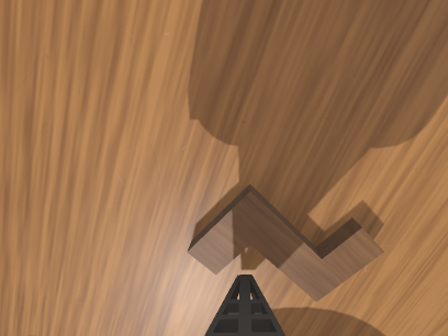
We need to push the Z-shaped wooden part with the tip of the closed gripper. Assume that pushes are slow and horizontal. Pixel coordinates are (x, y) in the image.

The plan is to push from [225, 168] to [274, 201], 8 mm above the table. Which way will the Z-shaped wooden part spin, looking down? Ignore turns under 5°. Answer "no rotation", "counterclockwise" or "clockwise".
clockwise
